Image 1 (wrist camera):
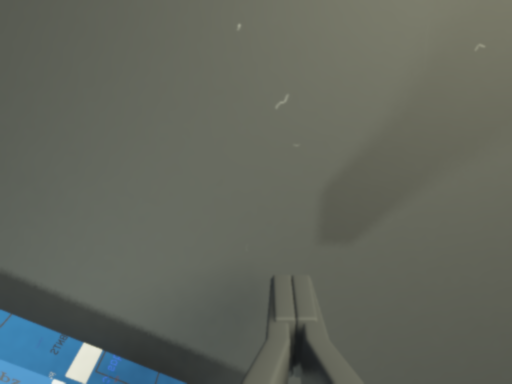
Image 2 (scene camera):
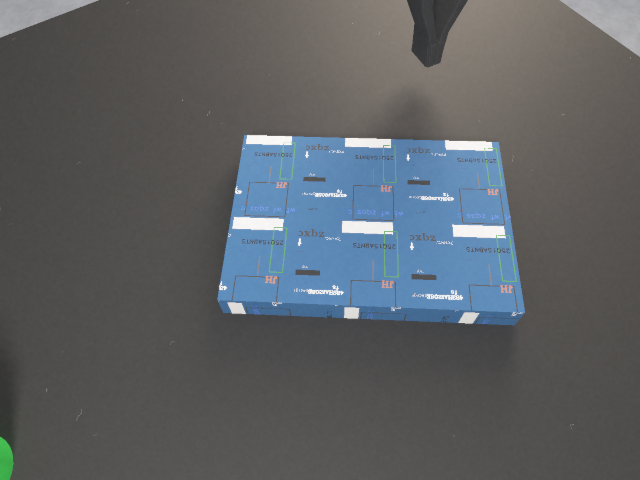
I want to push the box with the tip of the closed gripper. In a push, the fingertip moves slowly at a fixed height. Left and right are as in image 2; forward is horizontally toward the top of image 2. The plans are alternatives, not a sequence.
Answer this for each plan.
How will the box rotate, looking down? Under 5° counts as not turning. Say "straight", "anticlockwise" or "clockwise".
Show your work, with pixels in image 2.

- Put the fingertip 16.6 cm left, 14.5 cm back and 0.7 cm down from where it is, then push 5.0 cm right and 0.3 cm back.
Center of mass: (368, 222)
Path: (208, 211) to (279, 213)
Looking along the push, its line passes 0.1 cm left of the center of mass.
That leaves almost no lever to turn it.
Answer: straight

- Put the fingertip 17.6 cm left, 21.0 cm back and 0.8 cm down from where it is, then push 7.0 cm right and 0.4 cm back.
Center of mass: (368, 222)
Path: (181, 296) to (290, 301)
Looking along the push, its line passes 6.4 cm right of the center of mass.
Pushing on the right turns it counterclockwise.
Answer: anticlockwise

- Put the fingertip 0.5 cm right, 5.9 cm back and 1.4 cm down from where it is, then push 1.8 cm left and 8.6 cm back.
Center of mass: (368, 222)
Path: (436, 121) to (424, 213)
Looking along the push, its line passes 3.8 cm left of the center of mass.
Pushing on the left turns it clockwise.
Answer: clockwise

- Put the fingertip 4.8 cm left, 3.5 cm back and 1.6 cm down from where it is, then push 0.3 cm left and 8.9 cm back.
Center of mass: (368, 222)
Path: (368, 102) to (370, 191)
Looking along the push, its line passes 0.2 cm left of the center of mass.
That leaves almost no lever to turn it.
Answer: straight

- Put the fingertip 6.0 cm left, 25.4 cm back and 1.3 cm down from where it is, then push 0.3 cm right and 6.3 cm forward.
Center of mass: (368, 222)
Path: (366, 366) to (367, 272)
Looking along the push, its line passes 0.1 cm left of the center of mass.
That leaves almost no lever to turn it.
Answer: straight

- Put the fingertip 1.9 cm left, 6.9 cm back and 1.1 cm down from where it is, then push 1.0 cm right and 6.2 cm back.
Center of mass: (368, 222)
Path: (407, 129) to (429, 195)
Looking along the push, its line passes 4.7 cm left of the center of mass.
Pushing on the left turns it clockwise.
Answer: clockwise

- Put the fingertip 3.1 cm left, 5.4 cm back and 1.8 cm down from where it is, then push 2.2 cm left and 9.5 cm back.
Center of mass: (368, 222)
Path: (389, 121) to (367, 221)
Looking along the push, its line passes 0.1 cm right of the center of mass.
That leaves almost no lever to turn it.
Answer: straight

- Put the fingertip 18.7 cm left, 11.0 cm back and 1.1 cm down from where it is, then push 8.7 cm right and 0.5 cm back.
Center of mass: (368, 222)
Path: (185, 174) to (303, 177)
Looking along the push, its line passes 3.5 cm left of the center of mass.
Pushing on the left turns it clockwise.
Answer: clockwise
